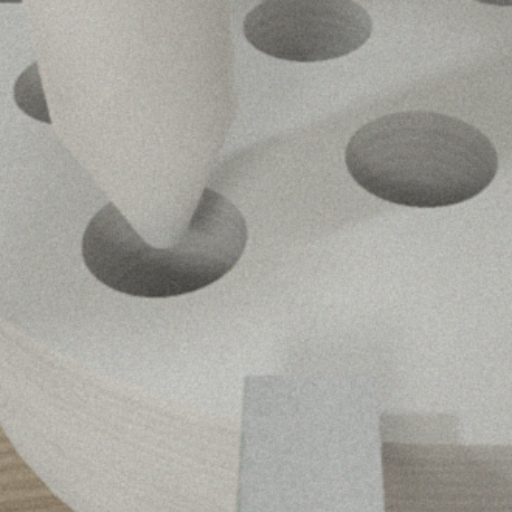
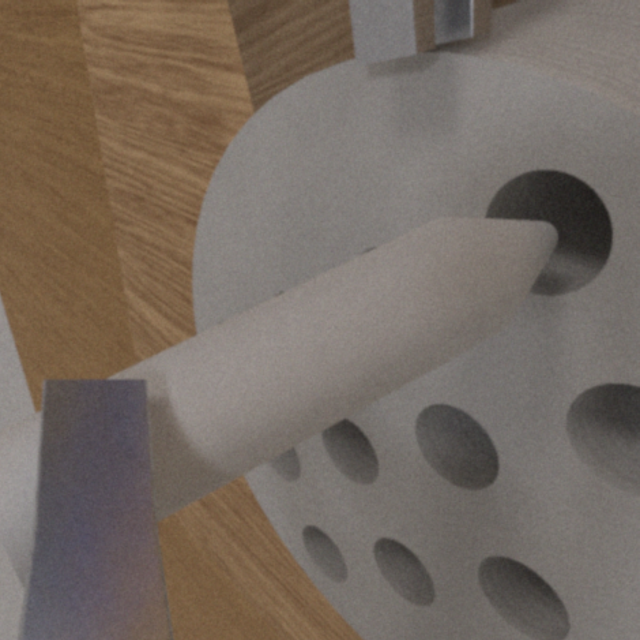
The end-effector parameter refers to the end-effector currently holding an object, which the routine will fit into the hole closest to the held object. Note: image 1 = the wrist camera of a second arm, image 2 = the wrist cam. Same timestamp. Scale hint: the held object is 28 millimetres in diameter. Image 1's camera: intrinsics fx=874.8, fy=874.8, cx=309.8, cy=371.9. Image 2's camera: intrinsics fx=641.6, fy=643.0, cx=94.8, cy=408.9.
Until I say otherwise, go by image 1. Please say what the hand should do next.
It's lined up and straight, so guide it straight in.
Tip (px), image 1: (163,235)
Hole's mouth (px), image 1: (164,237)
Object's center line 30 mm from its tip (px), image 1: (140,79)
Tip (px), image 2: (542,236)
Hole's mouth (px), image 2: (542,235)
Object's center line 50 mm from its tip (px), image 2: (369,326)
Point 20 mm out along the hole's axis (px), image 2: (478,266)
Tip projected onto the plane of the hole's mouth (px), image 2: (543,236)
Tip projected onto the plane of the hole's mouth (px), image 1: (164,236)
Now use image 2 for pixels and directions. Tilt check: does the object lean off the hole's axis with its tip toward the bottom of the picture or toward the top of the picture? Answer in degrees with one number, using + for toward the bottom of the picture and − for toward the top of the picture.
-1
